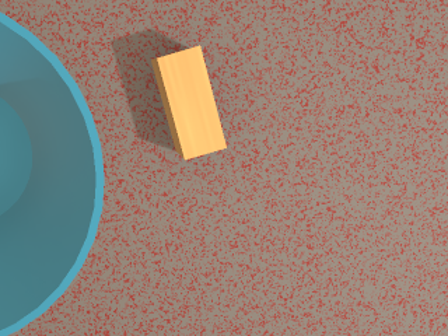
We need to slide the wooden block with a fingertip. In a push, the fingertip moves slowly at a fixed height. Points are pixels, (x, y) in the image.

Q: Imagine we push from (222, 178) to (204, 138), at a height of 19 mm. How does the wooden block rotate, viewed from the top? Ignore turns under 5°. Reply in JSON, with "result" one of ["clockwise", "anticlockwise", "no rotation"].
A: {"result": "no rotation"}
